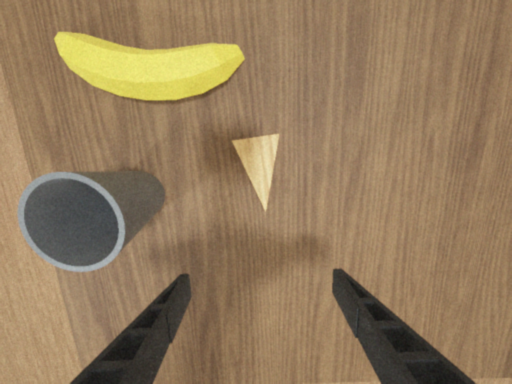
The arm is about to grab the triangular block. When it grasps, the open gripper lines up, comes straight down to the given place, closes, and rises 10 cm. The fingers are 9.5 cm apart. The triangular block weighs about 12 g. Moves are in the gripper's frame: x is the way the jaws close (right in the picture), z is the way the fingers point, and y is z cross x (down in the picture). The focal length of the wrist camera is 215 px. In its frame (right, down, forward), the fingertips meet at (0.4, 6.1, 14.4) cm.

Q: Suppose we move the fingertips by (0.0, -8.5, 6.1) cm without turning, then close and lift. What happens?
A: It's held firmly, and lifts cleanly.

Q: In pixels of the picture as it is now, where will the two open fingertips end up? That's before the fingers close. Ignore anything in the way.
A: (202, 154) and (312, 149)

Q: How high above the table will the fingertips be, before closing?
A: 1.0 cm
